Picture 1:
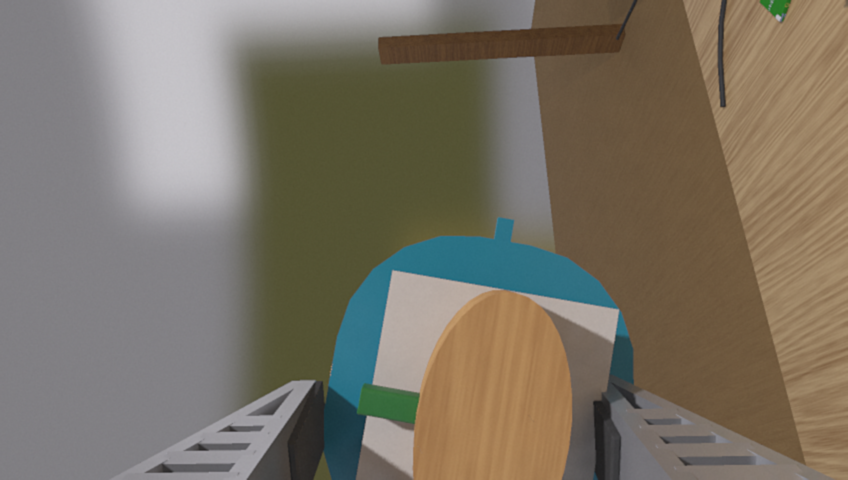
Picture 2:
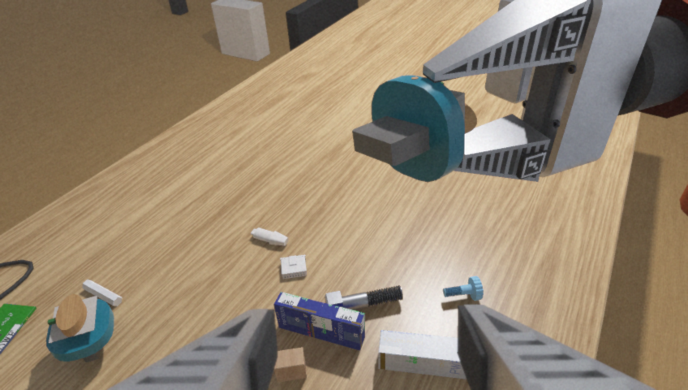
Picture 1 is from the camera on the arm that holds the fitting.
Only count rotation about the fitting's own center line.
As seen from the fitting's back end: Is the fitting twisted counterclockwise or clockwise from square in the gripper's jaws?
clockwise

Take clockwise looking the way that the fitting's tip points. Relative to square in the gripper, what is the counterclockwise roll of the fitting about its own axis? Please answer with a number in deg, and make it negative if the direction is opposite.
-11

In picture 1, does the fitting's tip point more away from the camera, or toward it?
away

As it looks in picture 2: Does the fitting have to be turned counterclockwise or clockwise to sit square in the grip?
clockwise
